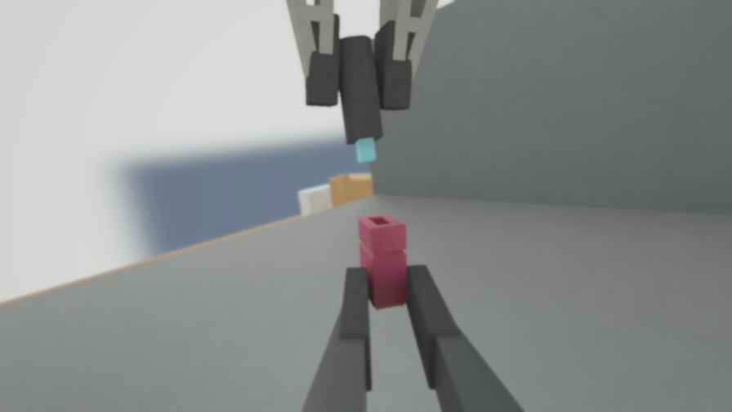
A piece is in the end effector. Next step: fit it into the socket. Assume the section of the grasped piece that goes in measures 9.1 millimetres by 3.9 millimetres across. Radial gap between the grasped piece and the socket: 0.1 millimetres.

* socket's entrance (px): x=380, y=220
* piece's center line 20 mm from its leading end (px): x=357, y=88
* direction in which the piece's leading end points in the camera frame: [0.14, 0.98, 0.11]
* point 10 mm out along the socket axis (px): x=379, y=185
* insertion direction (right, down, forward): [0.05, 0.98, 0.19]
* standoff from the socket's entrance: 16.7 mm
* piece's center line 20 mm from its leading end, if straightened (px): x=363, y=86
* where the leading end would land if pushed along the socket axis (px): x=369, y=219

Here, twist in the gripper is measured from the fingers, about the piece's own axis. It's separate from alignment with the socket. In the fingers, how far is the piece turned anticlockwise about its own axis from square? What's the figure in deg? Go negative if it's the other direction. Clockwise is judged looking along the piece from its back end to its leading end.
-8

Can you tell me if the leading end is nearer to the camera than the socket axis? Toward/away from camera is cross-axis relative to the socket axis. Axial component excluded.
no

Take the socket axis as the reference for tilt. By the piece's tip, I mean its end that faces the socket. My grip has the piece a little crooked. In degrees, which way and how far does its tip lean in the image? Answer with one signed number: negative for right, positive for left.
-5°

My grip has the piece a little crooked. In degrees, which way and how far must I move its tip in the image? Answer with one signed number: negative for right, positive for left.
5°

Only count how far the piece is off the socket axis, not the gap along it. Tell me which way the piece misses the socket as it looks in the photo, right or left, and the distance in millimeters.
Left, 3.2 millimeters

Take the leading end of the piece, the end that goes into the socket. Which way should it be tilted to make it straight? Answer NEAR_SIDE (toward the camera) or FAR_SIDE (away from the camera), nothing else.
FAR_SIDE

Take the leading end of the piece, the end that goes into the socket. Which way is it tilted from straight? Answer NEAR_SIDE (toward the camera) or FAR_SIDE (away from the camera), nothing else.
NEAR_SIDE
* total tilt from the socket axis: 7°
